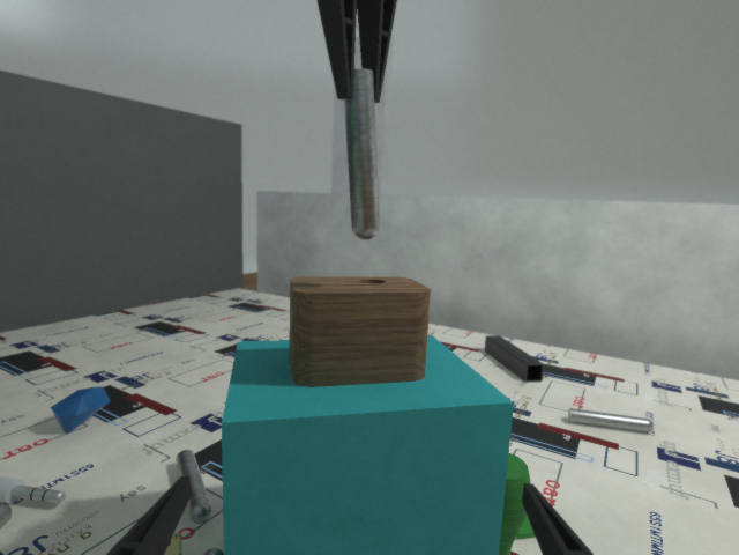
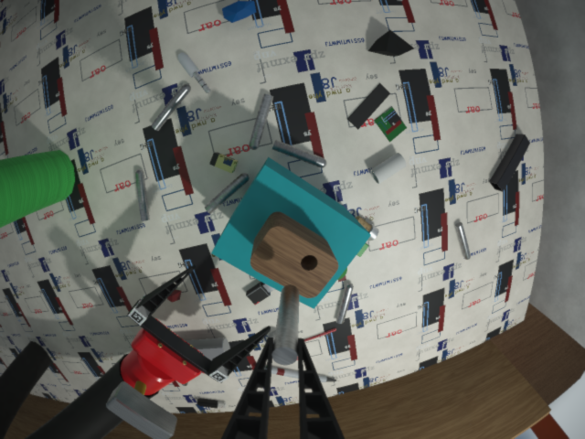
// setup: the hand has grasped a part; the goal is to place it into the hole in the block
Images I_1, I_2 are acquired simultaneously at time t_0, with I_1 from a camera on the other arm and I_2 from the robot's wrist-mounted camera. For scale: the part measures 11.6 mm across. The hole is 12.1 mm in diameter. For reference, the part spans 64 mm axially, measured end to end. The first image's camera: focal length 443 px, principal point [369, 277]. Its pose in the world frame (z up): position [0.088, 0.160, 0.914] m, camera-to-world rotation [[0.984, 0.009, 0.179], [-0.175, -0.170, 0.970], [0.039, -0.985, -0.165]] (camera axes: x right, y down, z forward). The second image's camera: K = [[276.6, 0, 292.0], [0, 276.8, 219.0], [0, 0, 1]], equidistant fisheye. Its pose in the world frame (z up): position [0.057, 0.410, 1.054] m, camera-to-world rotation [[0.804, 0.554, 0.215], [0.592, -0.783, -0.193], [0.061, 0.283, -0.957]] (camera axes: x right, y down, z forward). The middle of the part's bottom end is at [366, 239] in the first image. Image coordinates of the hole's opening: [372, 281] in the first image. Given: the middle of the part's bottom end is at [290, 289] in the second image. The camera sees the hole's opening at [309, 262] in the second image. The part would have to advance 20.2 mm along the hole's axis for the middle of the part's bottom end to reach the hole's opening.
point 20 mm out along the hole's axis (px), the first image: [374, 237]
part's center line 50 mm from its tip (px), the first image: [359, 110]
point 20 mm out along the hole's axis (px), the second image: [312, 276]
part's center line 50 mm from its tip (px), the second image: [286, 337]
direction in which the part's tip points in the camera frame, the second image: [0.03, -0.25, 0.97]
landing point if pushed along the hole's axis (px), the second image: [288, 274]
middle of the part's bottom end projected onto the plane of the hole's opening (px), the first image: [364, 288]

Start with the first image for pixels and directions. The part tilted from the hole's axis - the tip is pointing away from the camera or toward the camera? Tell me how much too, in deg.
away, 3°

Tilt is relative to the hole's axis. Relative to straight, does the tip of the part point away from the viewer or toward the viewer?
away

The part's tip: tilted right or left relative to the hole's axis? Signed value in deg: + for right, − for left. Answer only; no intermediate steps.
5

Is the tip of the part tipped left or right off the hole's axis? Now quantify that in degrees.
right, 5°

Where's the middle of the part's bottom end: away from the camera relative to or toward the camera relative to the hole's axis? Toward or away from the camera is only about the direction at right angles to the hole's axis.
toward

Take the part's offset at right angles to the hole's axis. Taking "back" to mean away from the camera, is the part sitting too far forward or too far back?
too far forward

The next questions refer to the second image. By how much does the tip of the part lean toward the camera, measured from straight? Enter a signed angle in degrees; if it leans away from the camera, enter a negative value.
-3°

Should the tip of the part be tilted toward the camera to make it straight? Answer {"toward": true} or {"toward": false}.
{"toward": true}

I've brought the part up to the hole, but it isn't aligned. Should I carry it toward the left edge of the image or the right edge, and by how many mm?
The right edge, 16 mm

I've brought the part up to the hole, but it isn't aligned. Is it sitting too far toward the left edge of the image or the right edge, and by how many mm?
The left edge, 16 mm
